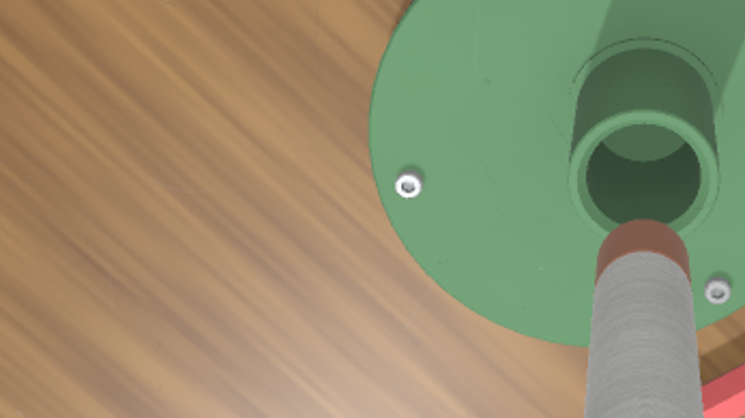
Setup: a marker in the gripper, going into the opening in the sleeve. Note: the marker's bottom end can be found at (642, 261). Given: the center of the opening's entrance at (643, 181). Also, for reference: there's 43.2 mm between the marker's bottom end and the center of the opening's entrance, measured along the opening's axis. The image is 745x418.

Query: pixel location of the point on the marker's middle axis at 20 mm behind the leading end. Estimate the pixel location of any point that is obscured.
(643, 319)

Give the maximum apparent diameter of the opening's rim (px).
116

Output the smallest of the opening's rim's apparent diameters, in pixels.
105

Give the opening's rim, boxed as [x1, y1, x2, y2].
[585, 127, 701, 233]

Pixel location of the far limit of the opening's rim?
(643, 233)

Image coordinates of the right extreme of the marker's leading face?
(682, 261)

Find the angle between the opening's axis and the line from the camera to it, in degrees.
28

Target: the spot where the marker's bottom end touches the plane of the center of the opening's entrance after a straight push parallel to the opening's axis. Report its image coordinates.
(644, 137)

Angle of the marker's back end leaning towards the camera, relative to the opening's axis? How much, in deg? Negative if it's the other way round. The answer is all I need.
8

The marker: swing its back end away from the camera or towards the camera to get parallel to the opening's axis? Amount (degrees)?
8 degrees away

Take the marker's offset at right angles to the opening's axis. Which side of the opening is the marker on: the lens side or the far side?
the lens side

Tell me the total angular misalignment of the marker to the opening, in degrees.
8
